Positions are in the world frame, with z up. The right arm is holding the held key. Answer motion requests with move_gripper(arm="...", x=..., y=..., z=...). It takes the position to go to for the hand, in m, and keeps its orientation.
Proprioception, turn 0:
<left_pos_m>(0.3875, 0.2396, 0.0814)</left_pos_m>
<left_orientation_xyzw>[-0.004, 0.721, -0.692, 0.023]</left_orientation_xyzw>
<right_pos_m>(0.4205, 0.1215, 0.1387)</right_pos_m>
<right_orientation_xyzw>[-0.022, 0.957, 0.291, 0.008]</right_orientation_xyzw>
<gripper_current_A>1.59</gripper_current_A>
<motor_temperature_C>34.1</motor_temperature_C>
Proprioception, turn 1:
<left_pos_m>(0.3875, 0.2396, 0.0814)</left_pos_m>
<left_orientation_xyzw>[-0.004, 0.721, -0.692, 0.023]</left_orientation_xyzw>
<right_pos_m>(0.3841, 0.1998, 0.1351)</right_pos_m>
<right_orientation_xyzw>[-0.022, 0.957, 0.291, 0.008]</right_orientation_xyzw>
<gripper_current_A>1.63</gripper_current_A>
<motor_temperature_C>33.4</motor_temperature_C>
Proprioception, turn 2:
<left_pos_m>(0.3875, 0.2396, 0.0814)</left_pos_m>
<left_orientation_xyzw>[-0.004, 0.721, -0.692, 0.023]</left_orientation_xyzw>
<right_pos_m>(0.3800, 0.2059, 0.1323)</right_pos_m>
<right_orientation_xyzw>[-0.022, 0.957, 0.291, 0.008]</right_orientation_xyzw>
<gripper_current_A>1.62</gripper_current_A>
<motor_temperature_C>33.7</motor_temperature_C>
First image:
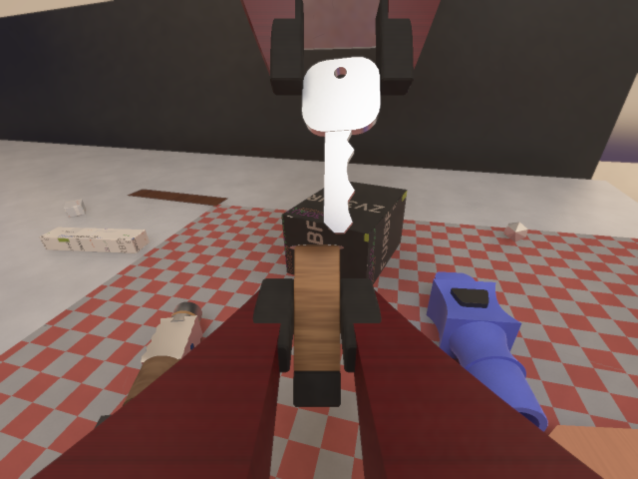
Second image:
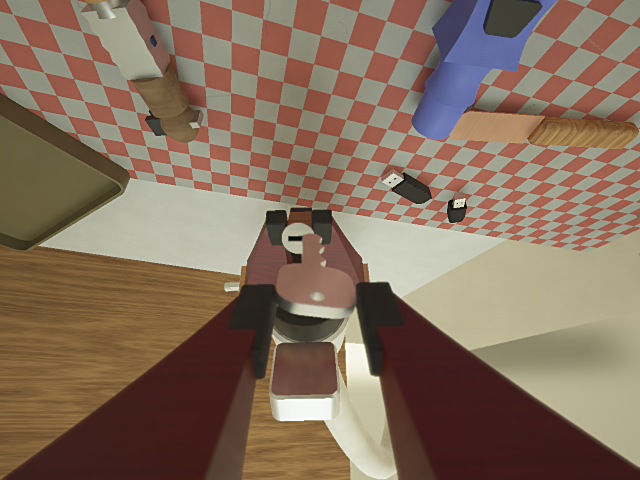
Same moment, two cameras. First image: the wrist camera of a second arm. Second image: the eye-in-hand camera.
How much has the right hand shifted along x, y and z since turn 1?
(-0.0041, 0.0061, -0.0028)
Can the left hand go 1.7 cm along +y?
move_gripper(arm="left", x=0.3875, y=0.2566, z=0.0814)
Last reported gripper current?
1.62 A
